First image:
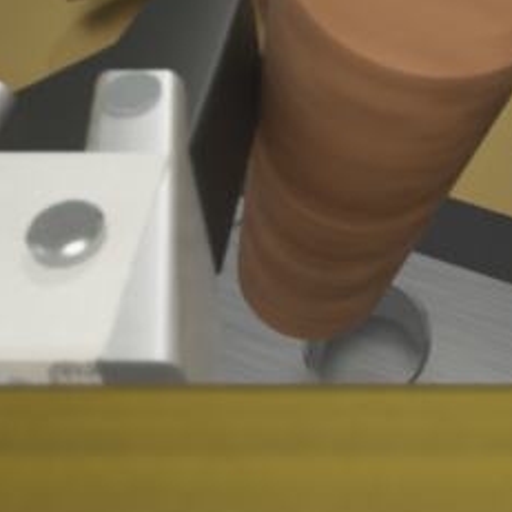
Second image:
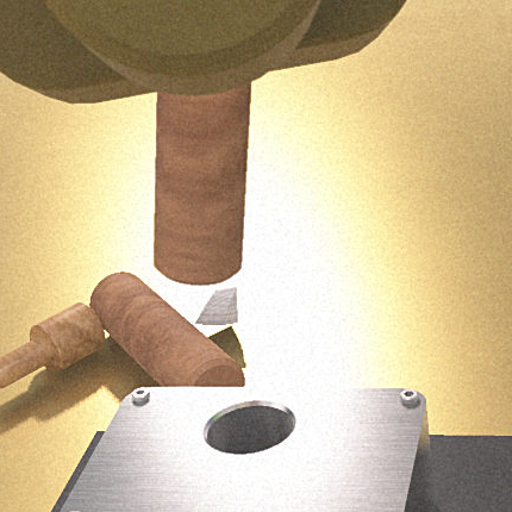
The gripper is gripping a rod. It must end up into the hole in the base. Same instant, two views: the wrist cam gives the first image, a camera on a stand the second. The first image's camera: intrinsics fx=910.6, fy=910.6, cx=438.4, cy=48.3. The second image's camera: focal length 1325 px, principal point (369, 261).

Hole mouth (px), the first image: (366, 336)
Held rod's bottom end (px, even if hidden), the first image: (312, 266)
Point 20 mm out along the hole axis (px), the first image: (363, 315)
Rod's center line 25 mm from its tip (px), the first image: (331, 214)
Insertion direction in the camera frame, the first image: [-0.04, 0.49, 0.87]
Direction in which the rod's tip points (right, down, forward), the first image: [-0.22, 0.50, 0.84]
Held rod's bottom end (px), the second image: (197, 269)
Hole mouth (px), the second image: (249, 426)
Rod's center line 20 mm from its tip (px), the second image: (200, 203)
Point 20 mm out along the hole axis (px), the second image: (240, 369)
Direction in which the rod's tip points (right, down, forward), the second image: [-0.09, 0.91, 0.41]
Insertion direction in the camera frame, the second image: [0.10, 0.88, 0.46]
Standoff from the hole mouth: 54.5 mm
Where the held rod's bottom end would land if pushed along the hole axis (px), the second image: (226, 430)
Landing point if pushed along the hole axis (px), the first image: (333, 337)
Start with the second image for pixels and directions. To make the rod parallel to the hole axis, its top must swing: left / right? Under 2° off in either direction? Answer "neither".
Left
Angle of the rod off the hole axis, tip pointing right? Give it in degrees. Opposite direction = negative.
-10.9
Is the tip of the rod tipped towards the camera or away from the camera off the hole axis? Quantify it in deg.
1.0° towards
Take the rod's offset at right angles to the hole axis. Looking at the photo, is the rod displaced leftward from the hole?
Yes
